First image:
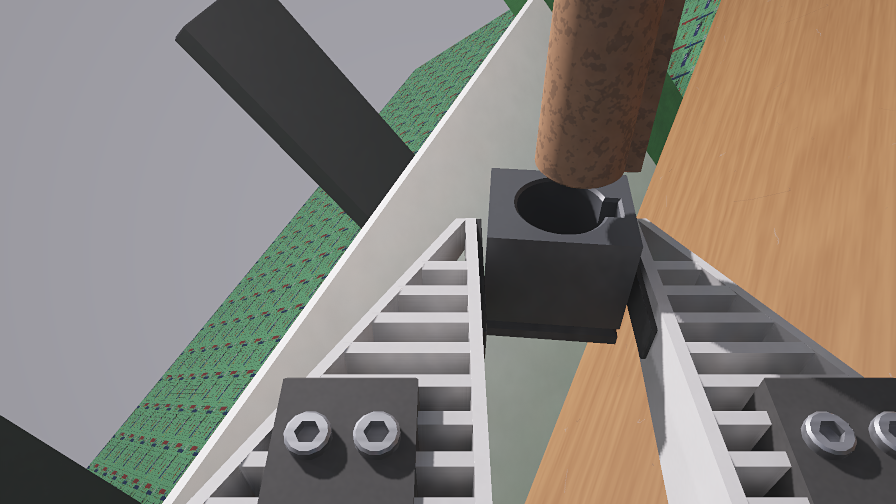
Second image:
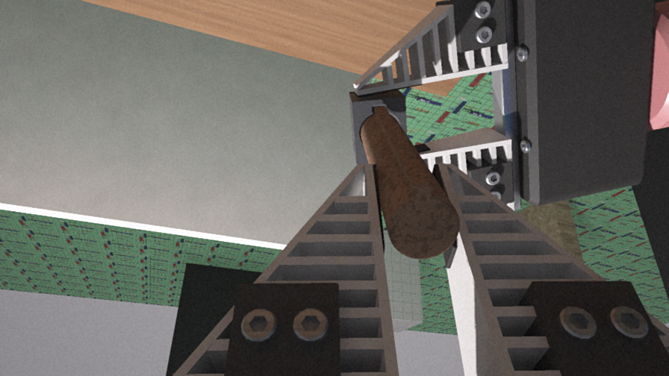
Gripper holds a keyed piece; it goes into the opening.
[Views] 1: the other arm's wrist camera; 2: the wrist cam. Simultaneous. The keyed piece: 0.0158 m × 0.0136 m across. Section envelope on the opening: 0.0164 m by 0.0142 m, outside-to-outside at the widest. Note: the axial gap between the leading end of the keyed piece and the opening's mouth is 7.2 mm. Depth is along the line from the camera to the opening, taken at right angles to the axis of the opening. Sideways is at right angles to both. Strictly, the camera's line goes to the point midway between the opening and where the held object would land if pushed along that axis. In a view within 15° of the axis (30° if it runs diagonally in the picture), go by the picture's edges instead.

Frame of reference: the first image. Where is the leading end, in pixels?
(578, 165)

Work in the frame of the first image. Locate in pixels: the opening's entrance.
(561, 204)

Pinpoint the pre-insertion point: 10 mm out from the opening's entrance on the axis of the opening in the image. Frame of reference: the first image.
(570, 150)

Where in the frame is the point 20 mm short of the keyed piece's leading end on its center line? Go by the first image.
(601, 37)

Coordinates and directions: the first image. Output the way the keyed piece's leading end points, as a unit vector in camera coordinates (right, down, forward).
[-0.01, 0.75, 0.66]

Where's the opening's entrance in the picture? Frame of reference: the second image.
(380, 132)

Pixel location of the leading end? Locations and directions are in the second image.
(380, 132)

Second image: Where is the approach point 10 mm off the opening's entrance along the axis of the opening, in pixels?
(383, 139)

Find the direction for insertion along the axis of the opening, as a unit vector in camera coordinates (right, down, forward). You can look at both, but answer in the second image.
[-0.01, -0.36, 0.93]

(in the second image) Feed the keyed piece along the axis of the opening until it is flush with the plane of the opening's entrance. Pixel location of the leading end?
(378, 127)

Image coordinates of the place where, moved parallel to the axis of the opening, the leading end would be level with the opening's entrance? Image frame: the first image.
(572, 202)

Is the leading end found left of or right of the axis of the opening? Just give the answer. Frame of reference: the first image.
Right

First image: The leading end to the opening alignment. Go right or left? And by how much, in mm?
Left, 1.6 mm

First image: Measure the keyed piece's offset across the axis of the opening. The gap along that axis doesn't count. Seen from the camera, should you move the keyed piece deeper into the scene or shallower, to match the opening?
Shallower

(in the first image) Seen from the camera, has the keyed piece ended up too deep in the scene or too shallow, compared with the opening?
Too deep

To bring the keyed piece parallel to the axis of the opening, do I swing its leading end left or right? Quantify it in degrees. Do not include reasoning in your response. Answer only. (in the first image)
0°
